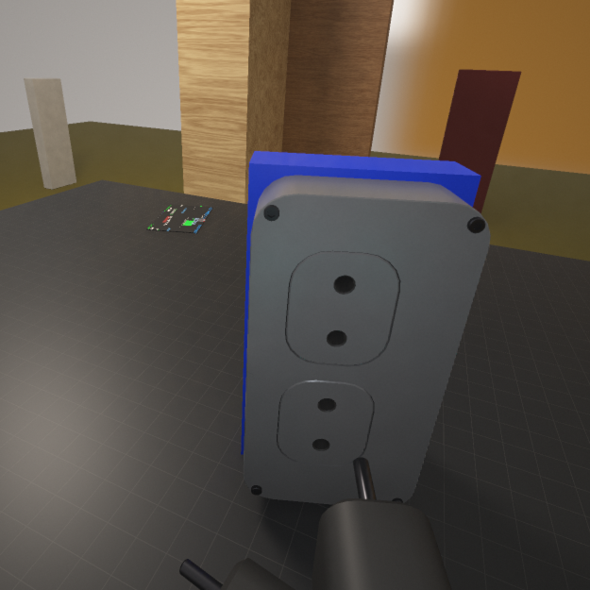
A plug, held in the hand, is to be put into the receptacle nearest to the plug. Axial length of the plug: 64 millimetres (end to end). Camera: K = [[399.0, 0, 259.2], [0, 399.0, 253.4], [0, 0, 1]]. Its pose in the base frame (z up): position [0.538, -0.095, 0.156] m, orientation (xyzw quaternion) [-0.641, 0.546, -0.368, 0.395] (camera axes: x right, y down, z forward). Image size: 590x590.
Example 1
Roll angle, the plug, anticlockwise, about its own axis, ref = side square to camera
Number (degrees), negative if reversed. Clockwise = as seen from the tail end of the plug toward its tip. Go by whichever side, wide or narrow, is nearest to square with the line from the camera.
-13
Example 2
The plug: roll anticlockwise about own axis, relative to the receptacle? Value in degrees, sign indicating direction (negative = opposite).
1
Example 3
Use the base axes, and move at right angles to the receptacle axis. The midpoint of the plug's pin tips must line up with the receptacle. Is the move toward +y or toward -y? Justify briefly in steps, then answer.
Move to the right ≈ -7.7 mm, along [0.06, -0.98, 0.21]
Move away from the viewer ≈ 1.9 mm, along [0.01, -0.21, -0.98]
y: -7.7 × -0.98 + 1.9 × -0.21 = 7.1 mm
Final answer: +y
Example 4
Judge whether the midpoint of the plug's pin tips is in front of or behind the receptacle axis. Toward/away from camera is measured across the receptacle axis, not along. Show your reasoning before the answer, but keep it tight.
Tip at [356, 484], receptacle at [323, 425]
Gap along the axis ≈ 23.6 mm
Pushed straight in, it lands at [345, 420]
Its miss has a component of 4.0 px toward the viewer
Scale that way ≈ 2.13 px/mm
Offset = 4.0 / 2.13 = 1.9 mm
Final answer: In front
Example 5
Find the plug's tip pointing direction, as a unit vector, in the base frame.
[1.00, 0.07, -0.02]
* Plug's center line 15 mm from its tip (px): [365, 538]
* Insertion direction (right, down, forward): [0.07, -0.41, 0.91]
